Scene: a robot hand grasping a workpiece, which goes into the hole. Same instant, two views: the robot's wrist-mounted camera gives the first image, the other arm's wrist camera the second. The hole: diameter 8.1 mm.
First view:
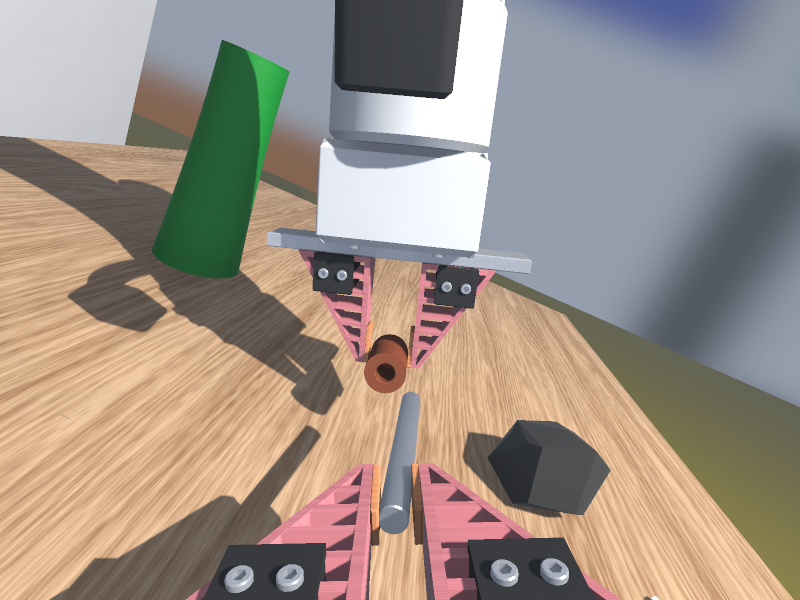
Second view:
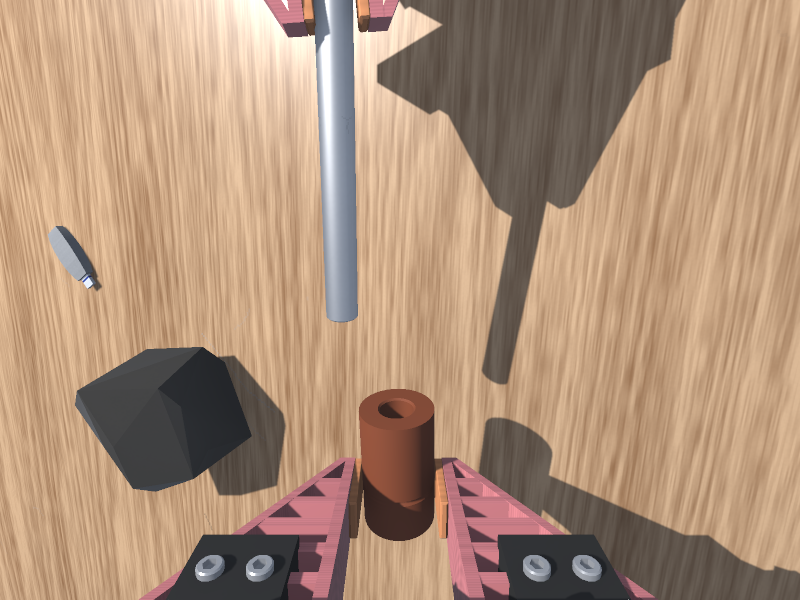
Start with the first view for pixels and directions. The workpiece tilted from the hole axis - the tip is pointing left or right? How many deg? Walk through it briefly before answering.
Tip at [411, 400]
50 mm back along its center line: [400, 468]
If it were straight, that would be at [407, 474]
The difference has a component of 7.4 px left
At about 3.76 px/mm, that's 7.4 / 3.76 = 2.0 mm
Its rear end leans asin(2.0 / 50) = 2° that way, so its tip points right
Final answer: right, 2°
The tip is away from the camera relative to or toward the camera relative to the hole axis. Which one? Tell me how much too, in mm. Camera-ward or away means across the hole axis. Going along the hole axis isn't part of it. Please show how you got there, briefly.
The first view: tip at [411, 400], hole at [385, 373]
The second view: tip at [342, 316], hole at [396, 407]
Let g be the gap along the axis, d the offset away from the first view's camera, and s the offset to the right in the first view
s ≈ 11.6 mm
In the first view it looks 7.6 mm out along the axis: 0.34 g + 0.94 d - 0.08 s = 7.6
In the second view it looks 20.1 mm out along the axis: 0.85 g + 0.53 d + 0.02 s = 20.1
Solving: g = 22.9 mm, d = 0.8 mm
Final answer: away, 0.8 mm
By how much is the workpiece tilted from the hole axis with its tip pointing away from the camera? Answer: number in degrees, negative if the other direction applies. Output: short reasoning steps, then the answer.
If it were straight, the workpiece would be seen about 23° from end-on
It's seen about 21° from end-on
Its rear end leans 23 - 21 = 2° toward the camera, so its tip points away from the camera
Final answer: +2
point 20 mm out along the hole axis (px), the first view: [381, 391]
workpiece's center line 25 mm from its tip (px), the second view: [339, 204]
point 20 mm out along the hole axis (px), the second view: [394, 329]
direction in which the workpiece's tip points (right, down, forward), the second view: [-0.02, 0.94, 0.34]
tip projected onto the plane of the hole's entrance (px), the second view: [348, 406]
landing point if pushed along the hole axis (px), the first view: [412, 378]
